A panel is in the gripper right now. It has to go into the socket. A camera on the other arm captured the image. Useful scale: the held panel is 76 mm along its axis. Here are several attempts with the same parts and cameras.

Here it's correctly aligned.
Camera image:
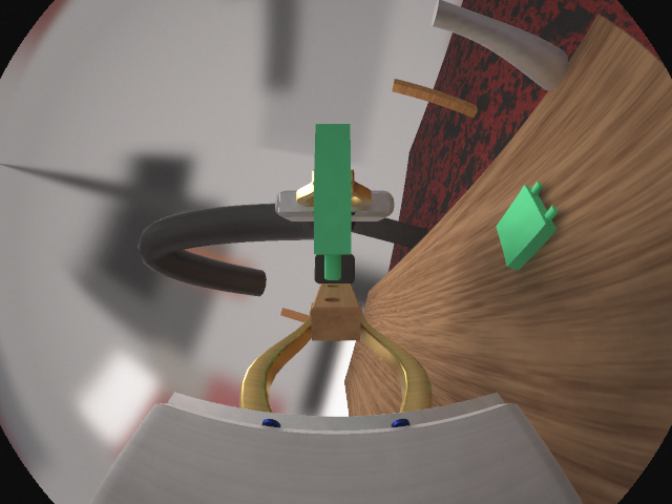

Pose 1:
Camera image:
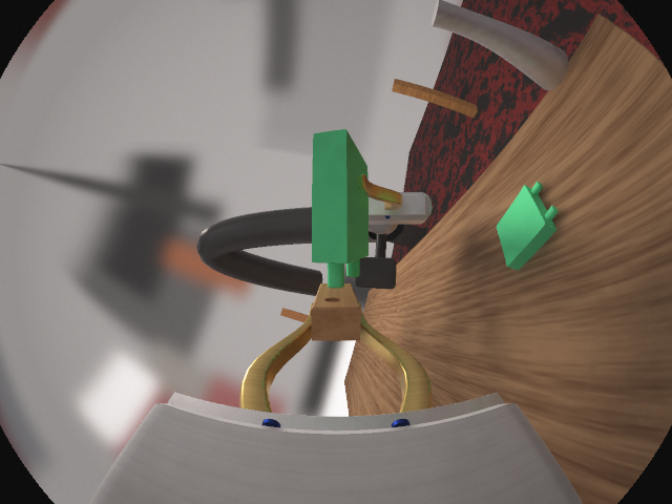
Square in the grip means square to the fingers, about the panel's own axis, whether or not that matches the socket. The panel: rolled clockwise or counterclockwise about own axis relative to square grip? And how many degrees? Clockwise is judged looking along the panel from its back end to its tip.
0°

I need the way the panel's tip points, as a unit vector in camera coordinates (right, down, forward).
[0.00, 1.00, 0.04]

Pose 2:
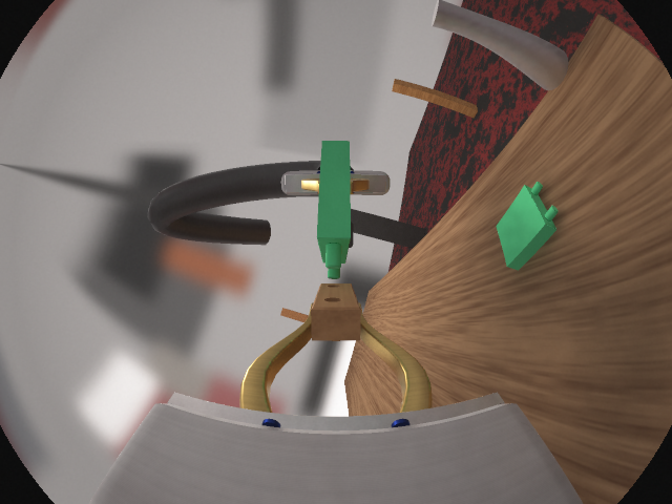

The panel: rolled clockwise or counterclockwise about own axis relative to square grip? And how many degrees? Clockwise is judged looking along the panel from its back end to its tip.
0°

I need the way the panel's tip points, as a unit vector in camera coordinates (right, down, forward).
[-0.02, 0.97, -0.26]

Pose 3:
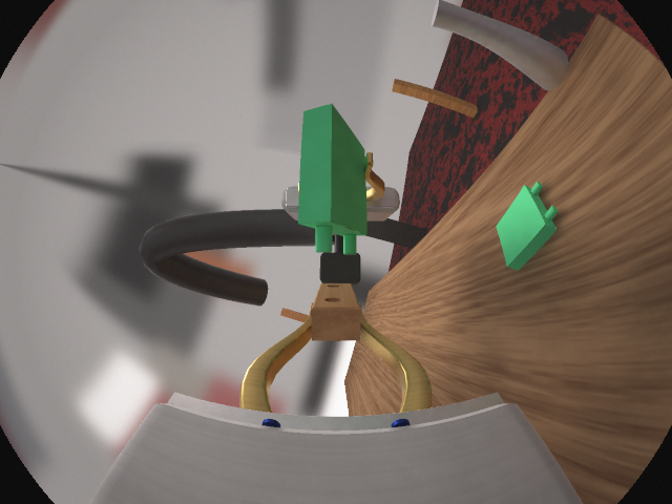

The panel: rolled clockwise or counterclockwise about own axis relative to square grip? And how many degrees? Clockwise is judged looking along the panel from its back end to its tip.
23° clockwise

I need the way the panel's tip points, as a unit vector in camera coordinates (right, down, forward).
[0.00, 1.00, -0.04]

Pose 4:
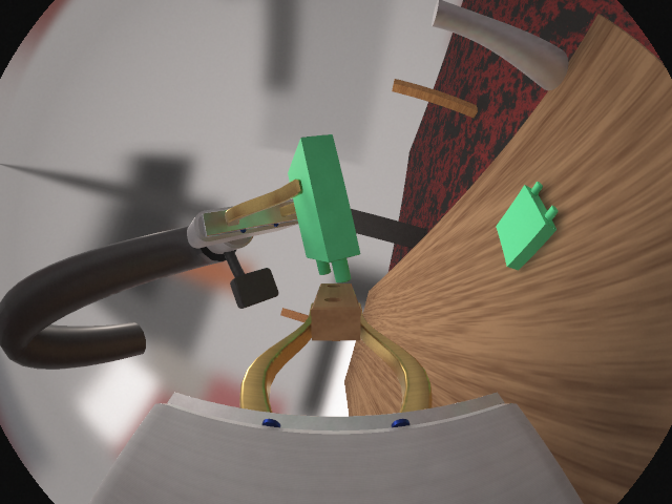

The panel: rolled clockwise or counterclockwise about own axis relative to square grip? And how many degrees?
27° clockwise

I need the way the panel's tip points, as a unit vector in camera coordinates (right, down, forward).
[0.22, 0.97, 0.08]
